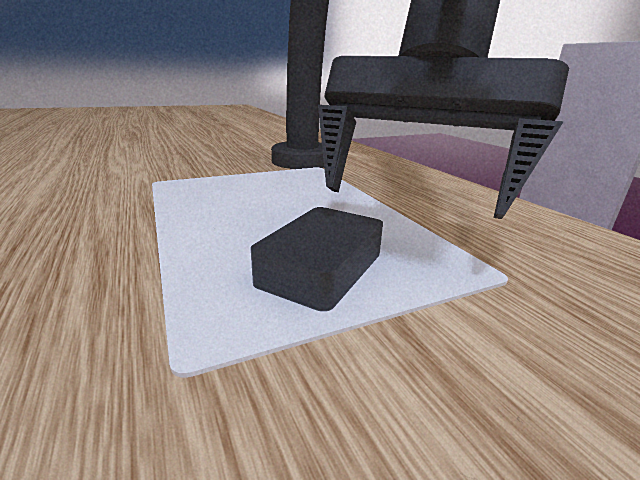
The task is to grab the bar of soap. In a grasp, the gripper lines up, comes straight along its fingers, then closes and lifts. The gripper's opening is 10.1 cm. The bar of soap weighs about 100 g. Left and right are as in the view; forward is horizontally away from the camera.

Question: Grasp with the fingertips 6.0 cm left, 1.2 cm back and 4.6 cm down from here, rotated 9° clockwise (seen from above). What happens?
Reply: A finger hits the table on the way in.
